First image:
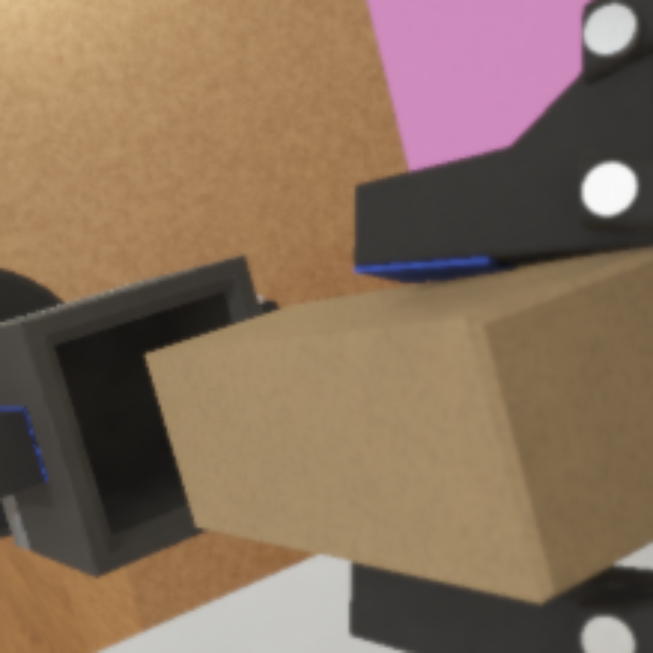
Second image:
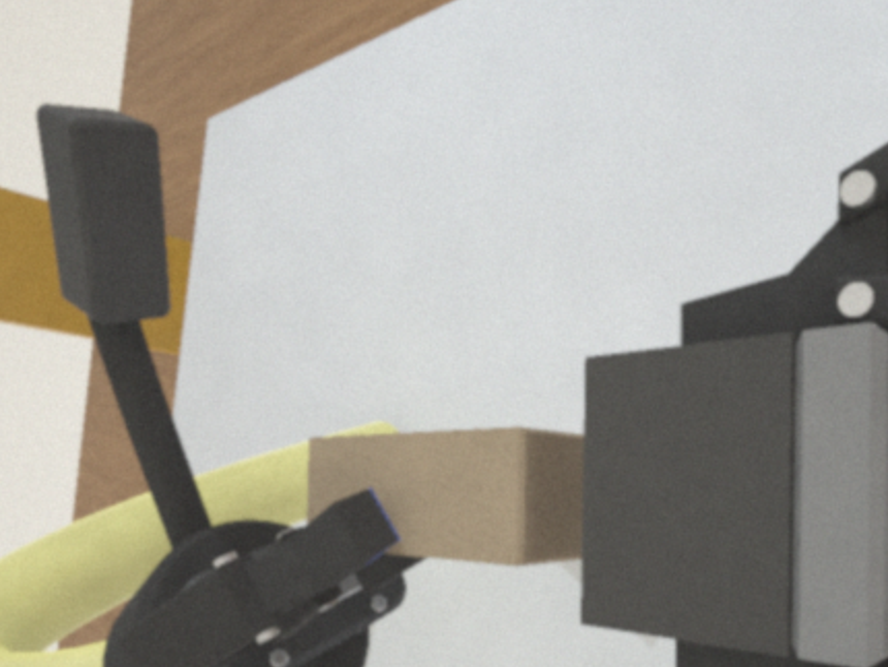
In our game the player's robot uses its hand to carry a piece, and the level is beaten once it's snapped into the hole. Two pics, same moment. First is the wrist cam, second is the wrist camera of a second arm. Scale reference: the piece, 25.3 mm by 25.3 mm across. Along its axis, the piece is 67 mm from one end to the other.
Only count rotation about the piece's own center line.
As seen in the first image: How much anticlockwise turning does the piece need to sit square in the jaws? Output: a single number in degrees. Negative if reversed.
-19.1
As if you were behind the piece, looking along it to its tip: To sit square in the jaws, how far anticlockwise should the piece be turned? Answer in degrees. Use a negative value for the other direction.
-19.1
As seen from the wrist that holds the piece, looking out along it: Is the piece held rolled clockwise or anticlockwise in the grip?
Anticlockwise
